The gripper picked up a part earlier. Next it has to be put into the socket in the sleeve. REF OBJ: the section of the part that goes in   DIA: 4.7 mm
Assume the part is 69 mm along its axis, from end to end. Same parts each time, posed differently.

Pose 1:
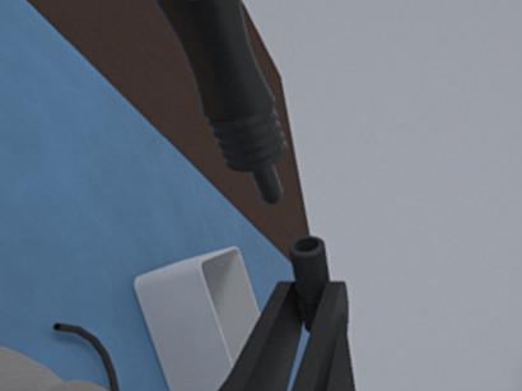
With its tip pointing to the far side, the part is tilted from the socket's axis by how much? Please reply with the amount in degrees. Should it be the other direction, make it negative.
6.2
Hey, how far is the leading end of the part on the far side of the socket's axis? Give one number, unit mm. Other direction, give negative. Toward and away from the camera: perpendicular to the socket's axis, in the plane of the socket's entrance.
5.7
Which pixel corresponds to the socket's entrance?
(306,244)

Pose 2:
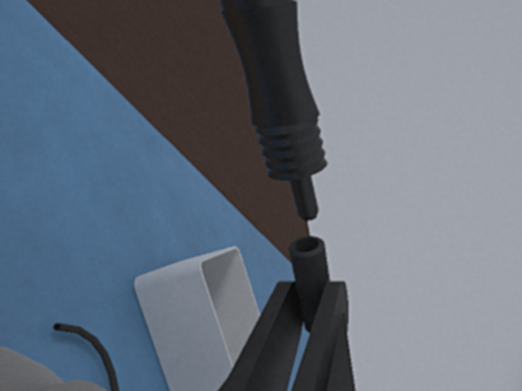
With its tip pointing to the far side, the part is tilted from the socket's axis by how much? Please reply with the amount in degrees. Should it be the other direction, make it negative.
-5.4
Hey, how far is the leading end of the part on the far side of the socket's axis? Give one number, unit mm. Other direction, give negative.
2.5
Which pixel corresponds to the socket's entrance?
(306,244)
